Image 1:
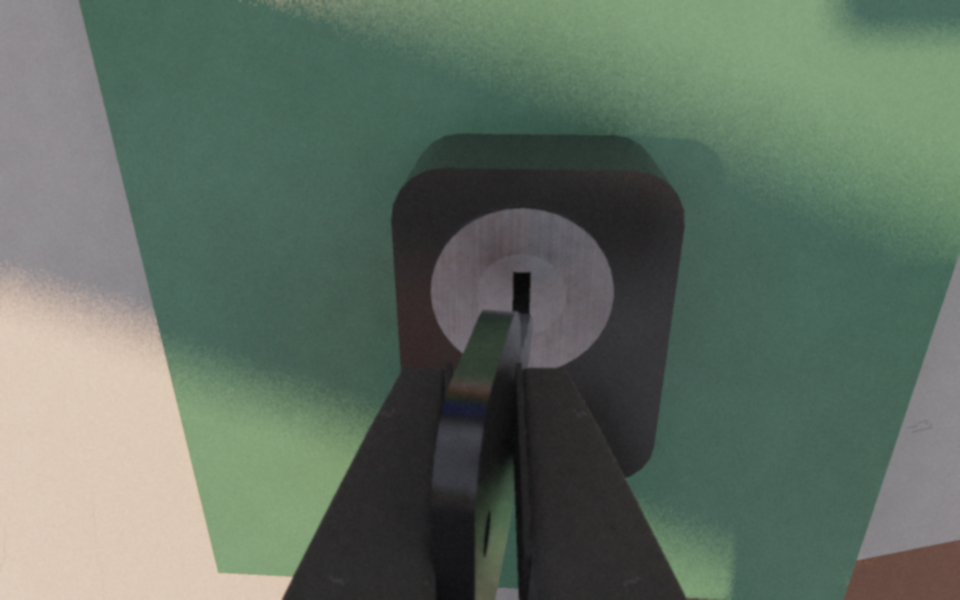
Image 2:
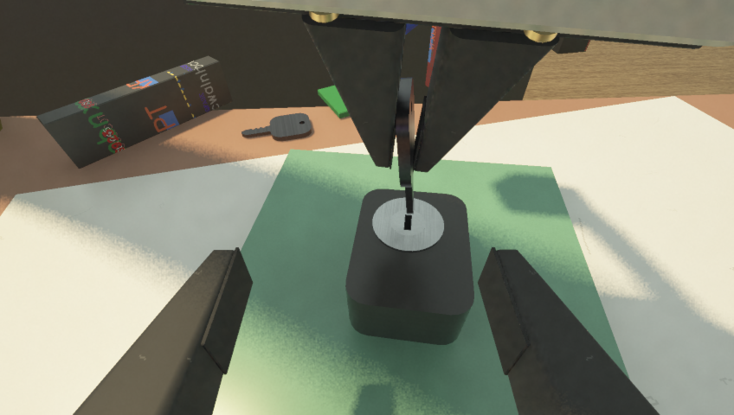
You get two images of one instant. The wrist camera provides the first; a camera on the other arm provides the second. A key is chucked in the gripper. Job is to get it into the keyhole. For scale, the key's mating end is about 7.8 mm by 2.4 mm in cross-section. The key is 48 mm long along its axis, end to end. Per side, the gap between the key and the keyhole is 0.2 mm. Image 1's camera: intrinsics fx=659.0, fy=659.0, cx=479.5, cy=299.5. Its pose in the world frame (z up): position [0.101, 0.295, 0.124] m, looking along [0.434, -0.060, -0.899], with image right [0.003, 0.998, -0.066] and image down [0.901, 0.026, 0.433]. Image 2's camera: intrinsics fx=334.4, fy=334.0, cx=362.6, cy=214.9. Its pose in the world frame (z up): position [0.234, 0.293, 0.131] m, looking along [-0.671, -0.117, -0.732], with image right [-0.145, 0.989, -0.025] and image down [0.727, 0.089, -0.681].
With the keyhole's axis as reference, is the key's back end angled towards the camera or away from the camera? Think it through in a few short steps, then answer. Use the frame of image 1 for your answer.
If it were straight, the key would be seen about 28° from end-on
It's seen about 27° from end-on
Its back end leans 28 - 27 = 1° towards the camera, so its tip points away from the camera
So: Towards
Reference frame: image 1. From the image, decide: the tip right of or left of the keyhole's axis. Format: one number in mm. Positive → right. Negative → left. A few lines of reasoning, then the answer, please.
Tip at (524, 323), keyhole at (521, 295)
Gap along the axis ≈ 7.3 mm
Pushed straight in, it lands at (524, 302)
Its miss has a component of 3.3 px right
Scale that way ≈ 6.48 px/mm
Offset = 3.3 / 6.48 = 0.5 mm
So: +0.5
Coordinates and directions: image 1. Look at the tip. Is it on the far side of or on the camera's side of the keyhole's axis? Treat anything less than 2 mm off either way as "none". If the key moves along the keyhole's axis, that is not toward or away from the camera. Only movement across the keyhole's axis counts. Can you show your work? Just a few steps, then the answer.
Image 1: tip at (524, 323), keyhole at (521, 295)
Image 2: tip at (410, 211), keyhole at (407, 222)
Let g be the gap along the axis, d the offset away from image 1's camera, and s the offset to the right in image 1
s ≈ 0.5 mm
In image 1 it looks 4.0 mm out along the axis: 0.43 g + 0.9 d - 0.01 s = 4.0
In image 2 it looks 4.1 mm out along the axis: 0.67 g - 0.74 d + 0.03 s = 4.1
Solving: g = 7.2 mm, d = 1.0 mm
So: none
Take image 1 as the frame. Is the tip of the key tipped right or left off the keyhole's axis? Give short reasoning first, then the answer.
Tip at (524, 323)
30 mm back along its center line: (490, 448)
If it were straight, that would be at (522, 458)
The difference has a component of 32.5 px left
At about 9.62 px/mm, that's 32.5 / 9.62 = 3.4 mm
Its back end leans asin(3.4 / 30) = 7° that way, so its tip points right
So: Right
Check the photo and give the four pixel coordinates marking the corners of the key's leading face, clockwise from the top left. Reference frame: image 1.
(516, 316), (532, 317), (532, 331), (515, 330)
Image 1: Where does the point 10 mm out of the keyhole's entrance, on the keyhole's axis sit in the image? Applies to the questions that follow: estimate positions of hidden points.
(520, 326)
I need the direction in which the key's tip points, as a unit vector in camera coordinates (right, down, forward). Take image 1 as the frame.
[0.18, -0.40, 0.90]
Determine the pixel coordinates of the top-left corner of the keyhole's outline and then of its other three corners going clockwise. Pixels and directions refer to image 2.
(405, 214), (412, 215), (411, 230), (403, 229)
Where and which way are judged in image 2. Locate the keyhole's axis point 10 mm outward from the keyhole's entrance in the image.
(409, 204)
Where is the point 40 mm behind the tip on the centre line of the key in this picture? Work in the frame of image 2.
(406, 114)
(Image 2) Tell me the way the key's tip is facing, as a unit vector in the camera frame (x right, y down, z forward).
[0.13, 0.71, 0.69]
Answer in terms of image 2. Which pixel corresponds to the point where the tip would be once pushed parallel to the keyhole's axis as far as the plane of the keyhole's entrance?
(409, 224)
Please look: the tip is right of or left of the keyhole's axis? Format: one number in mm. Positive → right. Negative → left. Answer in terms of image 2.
+0.5
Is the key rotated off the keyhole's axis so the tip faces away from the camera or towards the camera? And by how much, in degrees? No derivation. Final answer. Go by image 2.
Towards, 2 deg
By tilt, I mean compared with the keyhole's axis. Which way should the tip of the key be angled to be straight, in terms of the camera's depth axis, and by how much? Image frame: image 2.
Away from the camera, 2°
